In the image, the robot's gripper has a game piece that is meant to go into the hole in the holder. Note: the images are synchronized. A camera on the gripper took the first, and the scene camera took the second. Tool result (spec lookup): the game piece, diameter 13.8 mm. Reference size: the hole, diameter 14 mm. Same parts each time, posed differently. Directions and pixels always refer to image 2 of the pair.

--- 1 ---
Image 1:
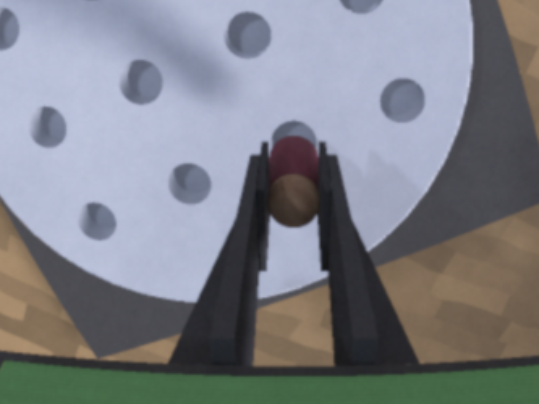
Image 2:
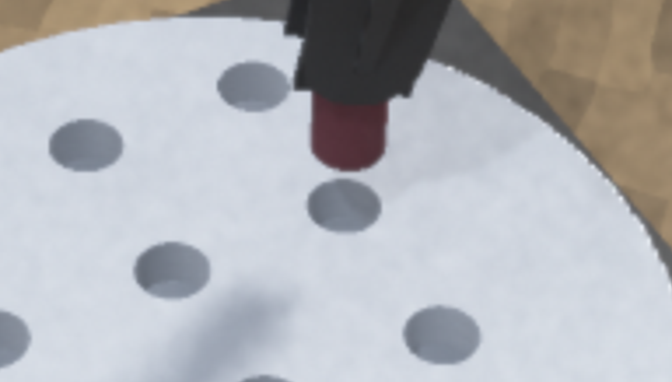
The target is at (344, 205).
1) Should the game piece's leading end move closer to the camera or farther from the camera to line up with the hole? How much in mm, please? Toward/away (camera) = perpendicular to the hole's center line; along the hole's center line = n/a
0 mm
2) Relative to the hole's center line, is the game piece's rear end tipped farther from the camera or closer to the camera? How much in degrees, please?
0 degrees
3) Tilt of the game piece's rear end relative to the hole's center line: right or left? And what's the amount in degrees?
0 degrees
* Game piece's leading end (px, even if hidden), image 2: (347, 146)
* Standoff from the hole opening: 16 mm

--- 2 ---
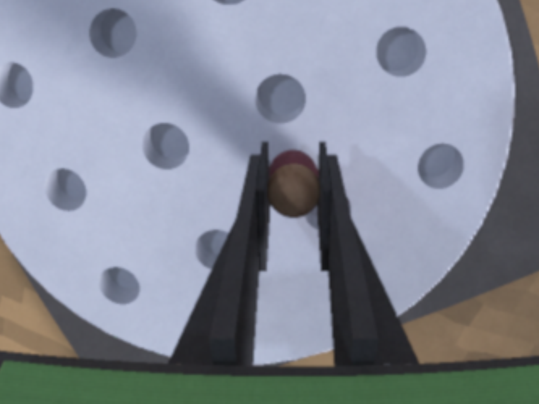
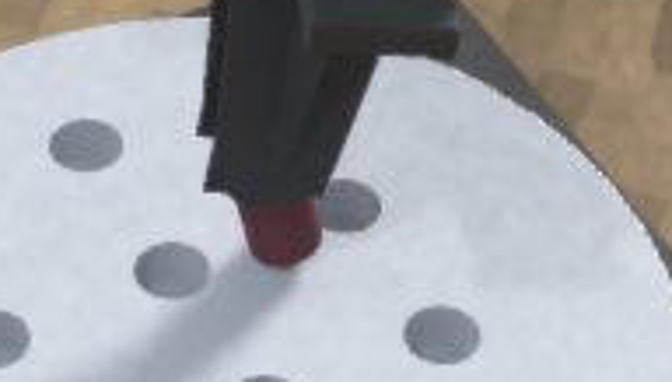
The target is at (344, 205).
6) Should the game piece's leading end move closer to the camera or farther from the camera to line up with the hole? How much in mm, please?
Farther, 12 mm
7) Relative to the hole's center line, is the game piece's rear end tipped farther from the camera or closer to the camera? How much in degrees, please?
Closer, 1 degree
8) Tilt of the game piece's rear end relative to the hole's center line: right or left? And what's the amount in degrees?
Left, 12 degrees
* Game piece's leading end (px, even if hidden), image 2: (285, 240)
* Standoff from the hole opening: 2 mm

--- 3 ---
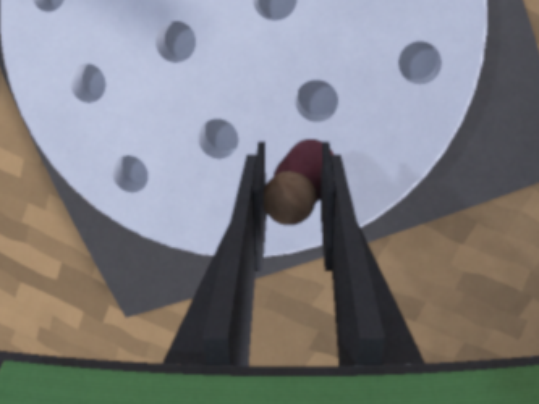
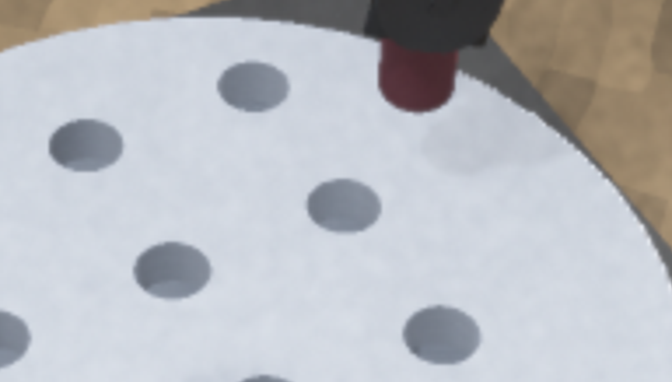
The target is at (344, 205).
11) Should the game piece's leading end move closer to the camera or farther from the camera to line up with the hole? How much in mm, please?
Closer, 2 mm
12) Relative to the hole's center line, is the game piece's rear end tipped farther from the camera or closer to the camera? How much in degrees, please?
Closer, 6 degrees
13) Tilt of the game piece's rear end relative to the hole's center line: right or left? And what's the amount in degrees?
0 degrees
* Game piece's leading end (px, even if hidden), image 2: (416, 85)
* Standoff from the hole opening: 30 mm

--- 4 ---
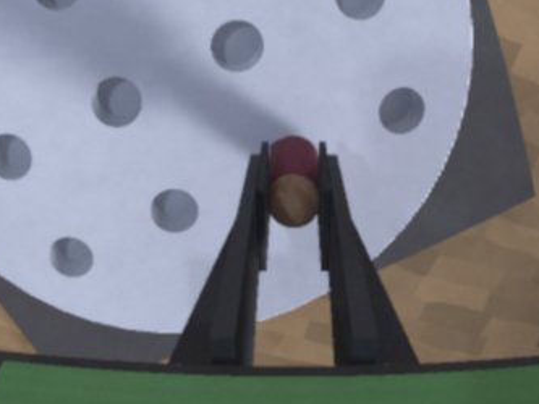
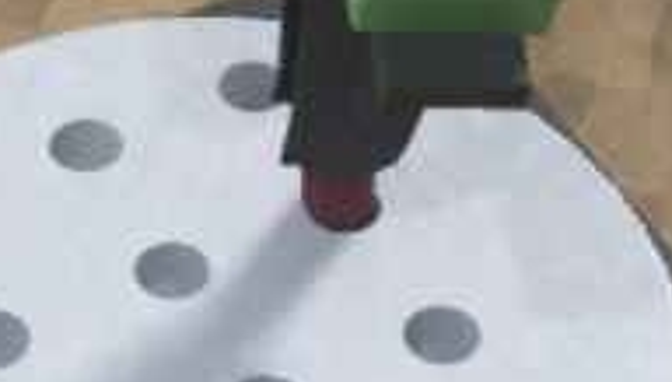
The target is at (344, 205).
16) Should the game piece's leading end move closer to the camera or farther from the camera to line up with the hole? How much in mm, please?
Closer, 1 mm
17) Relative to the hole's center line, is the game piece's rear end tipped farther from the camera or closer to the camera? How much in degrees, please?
Closer, 9 degrees
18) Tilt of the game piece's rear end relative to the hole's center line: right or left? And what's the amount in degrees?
Left, 1 degree
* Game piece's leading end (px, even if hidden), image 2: (337, 196)
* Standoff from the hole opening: 1 mm

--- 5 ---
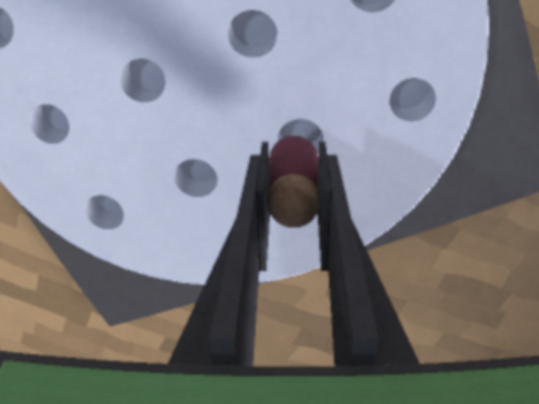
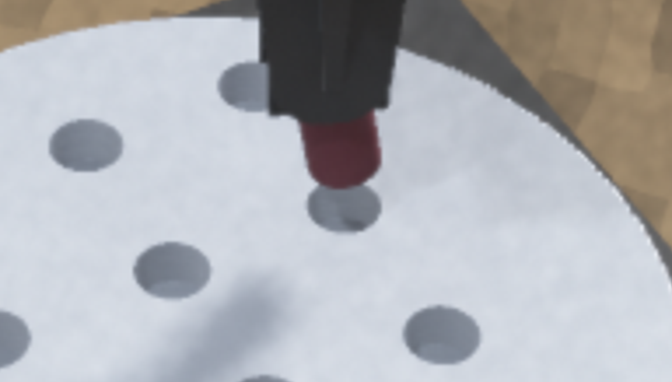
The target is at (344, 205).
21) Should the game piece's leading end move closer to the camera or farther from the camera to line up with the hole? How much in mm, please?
Farther, 2 mm
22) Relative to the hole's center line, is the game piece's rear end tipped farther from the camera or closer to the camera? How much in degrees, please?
Closer, 1 degree
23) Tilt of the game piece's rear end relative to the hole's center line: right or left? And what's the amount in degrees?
Left, 10 degrees
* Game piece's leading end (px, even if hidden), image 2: (344, 163)
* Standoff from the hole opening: 13 mm
